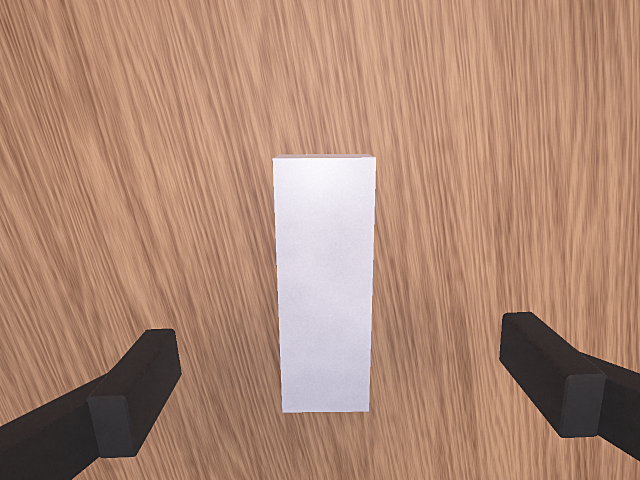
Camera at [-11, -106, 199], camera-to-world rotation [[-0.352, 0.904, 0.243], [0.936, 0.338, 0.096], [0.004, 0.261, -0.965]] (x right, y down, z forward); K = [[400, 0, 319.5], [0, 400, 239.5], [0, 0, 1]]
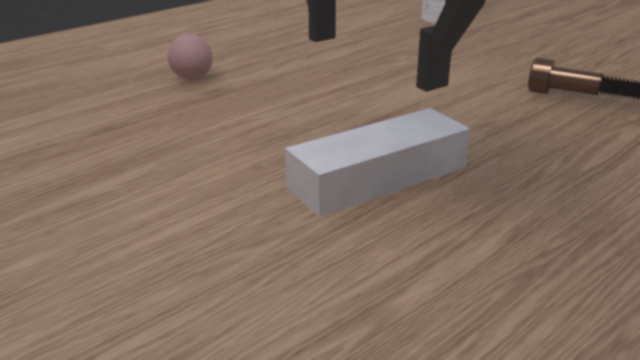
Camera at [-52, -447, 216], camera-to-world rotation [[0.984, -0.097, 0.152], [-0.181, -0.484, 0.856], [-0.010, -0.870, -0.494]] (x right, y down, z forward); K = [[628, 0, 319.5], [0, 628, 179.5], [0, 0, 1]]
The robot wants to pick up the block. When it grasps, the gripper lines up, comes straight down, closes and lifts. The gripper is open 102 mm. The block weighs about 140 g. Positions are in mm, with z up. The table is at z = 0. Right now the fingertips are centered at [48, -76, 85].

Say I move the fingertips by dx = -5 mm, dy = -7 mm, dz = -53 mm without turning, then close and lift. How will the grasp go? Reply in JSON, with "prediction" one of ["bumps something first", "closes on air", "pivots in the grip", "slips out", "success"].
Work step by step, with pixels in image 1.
Open fingertips: [207, 274] and [439, 263]
Their height above the table: 33 mm
Way in: clear.
Between the pads: nothing. They close 2 mm short of it.
Answer: {"prediction": "closes on air"}
